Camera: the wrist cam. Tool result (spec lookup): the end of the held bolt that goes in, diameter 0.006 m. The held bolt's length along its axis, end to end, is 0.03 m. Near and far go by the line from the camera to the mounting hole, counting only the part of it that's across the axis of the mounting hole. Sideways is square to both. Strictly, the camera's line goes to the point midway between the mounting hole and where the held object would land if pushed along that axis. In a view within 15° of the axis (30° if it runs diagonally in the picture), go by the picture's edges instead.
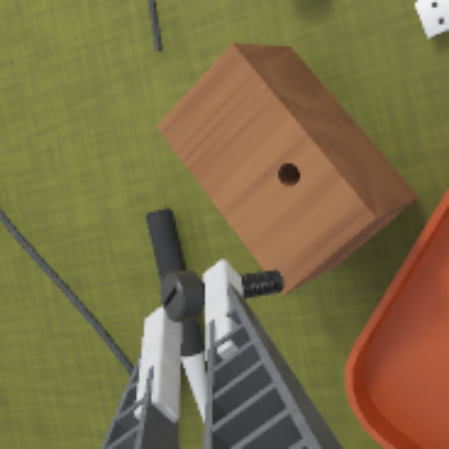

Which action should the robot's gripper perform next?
Tilt the held bolt's back end 11° toward the bottom of the picture and 26° nearer to the camera, pivoting on its tip. Move the held bolt 25.7 mm toward the top of the picture and 3.4 mm further from the camera. Then guide it straight in.
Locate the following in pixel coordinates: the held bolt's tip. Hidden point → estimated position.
(277,281)
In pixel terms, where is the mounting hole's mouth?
(289,174)
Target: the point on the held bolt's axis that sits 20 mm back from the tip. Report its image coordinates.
(208,291)
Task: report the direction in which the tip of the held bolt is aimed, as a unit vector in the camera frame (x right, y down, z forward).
[0.87, -0.04, 0.49]
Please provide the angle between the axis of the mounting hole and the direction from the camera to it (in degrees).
26
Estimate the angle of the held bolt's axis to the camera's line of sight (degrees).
56
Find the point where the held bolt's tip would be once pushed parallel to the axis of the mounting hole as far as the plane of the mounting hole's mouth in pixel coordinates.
(331,254)
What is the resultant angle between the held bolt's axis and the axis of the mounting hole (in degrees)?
29
